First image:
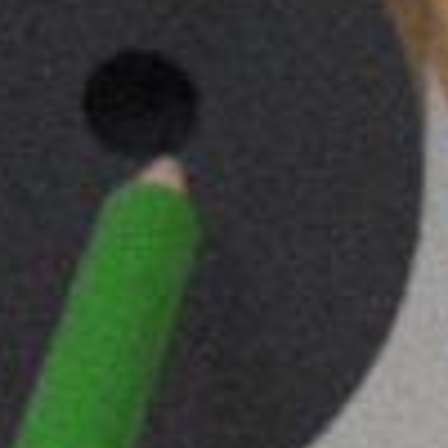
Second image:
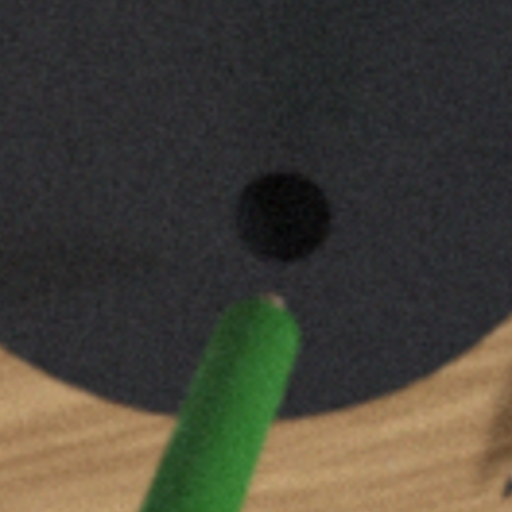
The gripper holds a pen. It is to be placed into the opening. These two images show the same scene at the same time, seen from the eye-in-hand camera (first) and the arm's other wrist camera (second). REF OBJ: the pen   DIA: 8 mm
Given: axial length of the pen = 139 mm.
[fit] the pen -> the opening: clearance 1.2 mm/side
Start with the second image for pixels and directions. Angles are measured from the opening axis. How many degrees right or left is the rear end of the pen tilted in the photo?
3° left.
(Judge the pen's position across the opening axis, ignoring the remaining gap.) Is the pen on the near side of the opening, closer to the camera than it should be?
No
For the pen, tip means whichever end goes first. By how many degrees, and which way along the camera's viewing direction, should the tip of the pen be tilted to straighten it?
4° toward the camera
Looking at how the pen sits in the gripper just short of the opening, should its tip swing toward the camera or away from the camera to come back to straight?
Its tip should swing 4° toward the camera.
